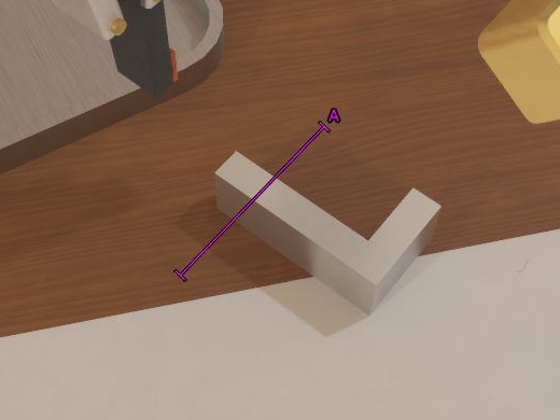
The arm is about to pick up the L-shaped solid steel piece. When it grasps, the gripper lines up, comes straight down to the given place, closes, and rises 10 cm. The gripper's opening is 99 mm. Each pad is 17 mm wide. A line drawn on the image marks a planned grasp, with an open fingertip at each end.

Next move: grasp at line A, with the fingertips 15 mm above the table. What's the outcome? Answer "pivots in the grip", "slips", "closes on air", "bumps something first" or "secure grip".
secure grip
